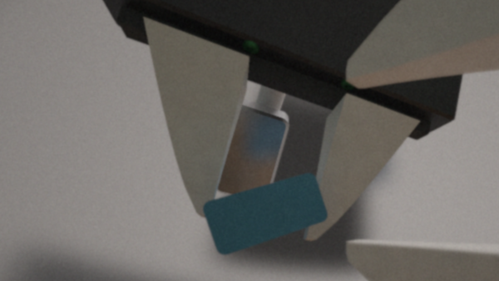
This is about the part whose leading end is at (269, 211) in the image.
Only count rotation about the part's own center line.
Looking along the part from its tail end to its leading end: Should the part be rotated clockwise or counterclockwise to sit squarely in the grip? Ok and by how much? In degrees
32° counterclockwise
